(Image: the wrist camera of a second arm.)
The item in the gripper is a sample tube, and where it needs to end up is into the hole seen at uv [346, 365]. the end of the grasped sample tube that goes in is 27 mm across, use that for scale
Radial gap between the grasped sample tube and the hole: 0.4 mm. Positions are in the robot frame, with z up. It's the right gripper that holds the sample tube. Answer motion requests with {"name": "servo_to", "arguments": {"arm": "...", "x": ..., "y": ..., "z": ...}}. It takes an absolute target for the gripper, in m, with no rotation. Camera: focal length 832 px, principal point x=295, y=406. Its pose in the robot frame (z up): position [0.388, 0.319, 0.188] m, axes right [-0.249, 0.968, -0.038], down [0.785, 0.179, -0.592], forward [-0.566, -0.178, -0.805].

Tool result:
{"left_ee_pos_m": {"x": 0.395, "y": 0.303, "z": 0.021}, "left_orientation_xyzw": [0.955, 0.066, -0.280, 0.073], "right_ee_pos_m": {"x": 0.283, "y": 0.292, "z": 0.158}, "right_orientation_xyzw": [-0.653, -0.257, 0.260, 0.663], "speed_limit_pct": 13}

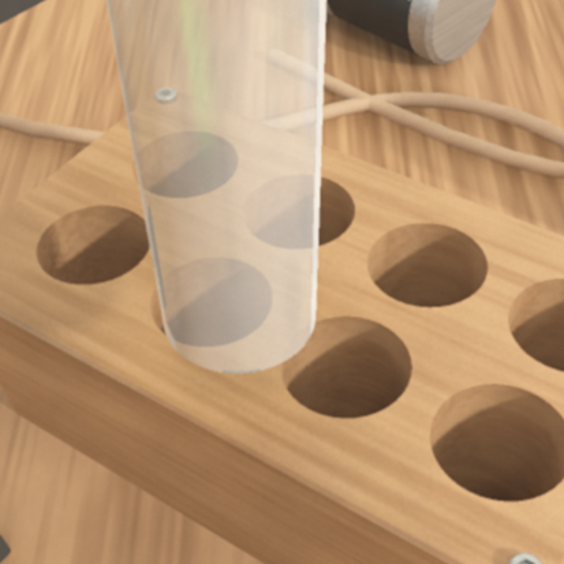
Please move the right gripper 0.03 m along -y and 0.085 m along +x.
{"name": "servo_to", "arguments": {"arm": "right", "x": 0.368, "y": 0.262, "z": 0.158}}
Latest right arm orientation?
[-0.653, -0.257, 0.260, 0.663]
